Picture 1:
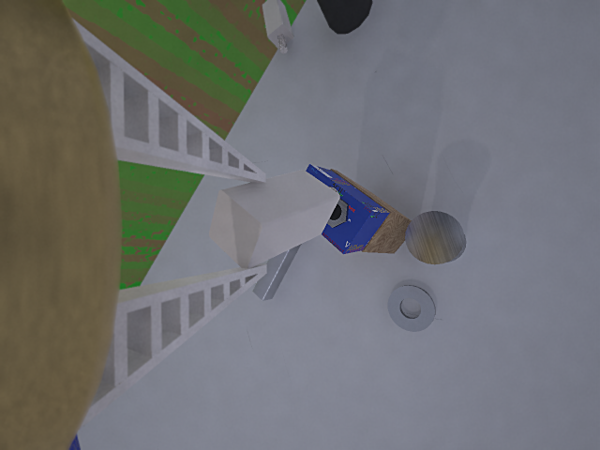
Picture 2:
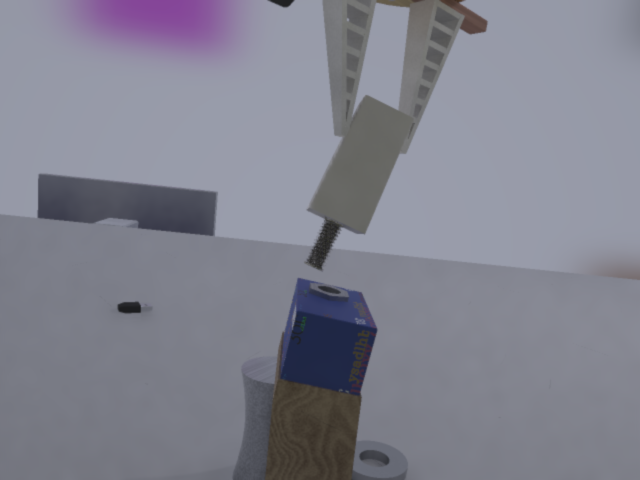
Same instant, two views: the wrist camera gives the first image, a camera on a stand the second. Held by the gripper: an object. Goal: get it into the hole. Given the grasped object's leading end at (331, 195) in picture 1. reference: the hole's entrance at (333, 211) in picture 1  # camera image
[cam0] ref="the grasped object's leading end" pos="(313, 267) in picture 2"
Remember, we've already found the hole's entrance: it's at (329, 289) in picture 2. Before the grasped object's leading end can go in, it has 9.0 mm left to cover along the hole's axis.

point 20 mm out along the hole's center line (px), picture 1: (316, 210)
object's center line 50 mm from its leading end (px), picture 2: (359, 166)
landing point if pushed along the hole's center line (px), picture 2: (308, 286)
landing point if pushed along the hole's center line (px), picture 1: (339, 196)
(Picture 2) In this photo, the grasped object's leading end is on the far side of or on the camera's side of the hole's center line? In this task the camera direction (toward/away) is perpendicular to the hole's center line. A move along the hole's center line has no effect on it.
camera's side
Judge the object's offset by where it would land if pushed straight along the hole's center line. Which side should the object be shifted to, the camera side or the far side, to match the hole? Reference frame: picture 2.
The far side, 4 mm.
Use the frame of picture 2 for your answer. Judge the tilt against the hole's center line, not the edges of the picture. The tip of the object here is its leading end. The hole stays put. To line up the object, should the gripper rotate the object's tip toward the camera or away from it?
Rotate the tip 10° away from the camera.
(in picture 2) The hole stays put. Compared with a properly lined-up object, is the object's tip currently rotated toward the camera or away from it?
The tip is rotated 10° toward the camera.
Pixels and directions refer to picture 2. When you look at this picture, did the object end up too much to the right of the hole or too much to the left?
left
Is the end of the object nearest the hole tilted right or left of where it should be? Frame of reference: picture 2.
left
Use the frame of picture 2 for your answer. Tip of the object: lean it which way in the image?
Right
